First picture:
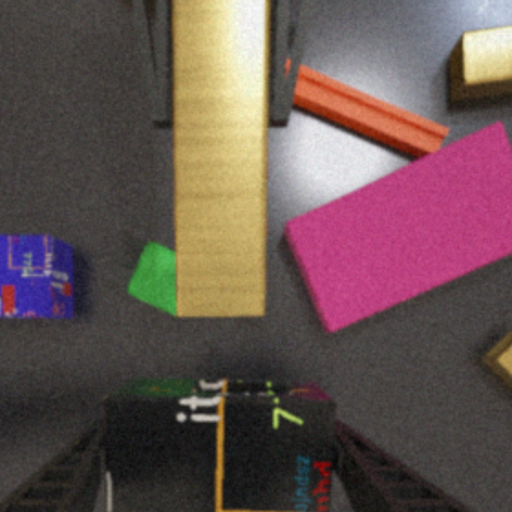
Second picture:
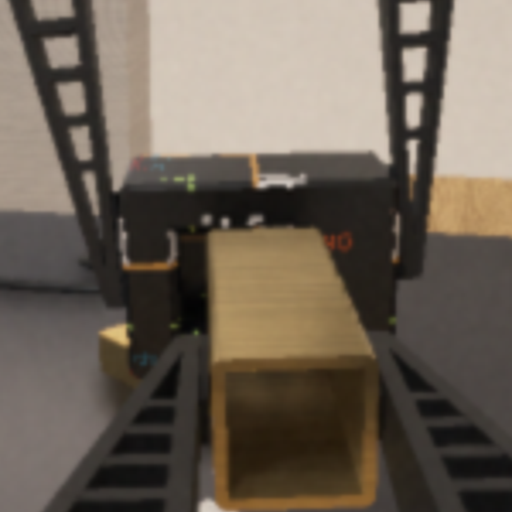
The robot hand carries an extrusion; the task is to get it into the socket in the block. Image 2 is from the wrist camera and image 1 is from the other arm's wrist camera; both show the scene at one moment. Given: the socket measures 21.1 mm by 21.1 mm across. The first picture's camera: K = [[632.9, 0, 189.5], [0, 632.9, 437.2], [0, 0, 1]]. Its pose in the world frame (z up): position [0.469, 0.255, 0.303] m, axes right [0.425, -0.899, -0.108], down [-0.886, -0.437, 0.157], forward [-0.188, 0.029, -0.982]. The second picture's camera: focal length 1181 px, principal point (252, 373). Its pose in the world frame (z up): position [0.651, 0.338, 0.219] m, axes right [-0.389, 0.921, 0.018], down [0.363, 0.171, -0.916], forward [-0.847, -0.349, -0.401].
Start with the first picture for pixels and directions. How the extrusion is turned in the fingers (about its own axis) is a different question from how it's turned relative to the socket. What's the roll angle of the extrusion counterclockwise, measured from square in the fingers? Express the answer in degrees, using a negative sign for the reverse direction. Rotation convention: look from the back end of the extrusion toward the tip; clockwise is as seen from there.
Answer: 0
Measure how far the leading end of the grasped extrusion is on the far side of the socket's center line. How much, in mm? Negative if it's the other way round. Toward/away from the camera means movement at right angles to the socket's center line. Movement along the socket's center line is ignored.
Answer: -6
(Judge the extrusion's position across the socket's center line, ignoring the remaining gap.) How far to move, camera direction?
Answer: 6 mm away from the camera.
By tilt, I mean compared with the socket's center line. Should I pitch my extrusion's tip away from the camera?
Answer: No.
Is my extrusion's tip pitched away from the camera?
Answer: Yes.
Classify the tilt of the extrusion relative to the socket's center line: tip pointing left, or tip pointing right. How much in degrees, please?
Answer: right, 1°
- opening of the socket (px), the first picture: (242, 387)
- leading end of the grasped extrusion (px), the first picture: (221, 314)
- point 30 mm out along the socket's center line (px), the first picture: (245, 264)
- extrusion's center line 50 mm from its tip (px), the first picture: (221, 83)
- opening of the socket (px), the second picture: (233, 288)
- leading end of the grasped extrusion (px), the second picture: (264, 285)
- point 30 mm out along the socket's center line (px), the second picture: (234, 342)
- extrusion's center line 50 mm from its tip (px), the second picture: (285, 385)
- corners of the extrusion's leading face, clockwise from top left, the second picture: (205, 230), (321, 227), (321, 337), (209, 341)
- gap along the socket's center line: 18 mm
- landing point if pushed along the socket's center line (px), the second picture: (261, 257)
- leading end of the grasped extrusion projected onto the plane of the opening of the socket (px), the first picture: (219, 389)
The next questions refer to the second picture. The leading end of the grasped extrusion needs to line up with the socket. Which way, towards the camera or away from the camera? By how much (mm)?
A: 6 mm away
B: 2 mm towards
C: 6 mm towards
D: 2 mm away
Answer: A
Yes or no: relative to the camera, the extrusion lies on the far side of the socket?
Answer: No
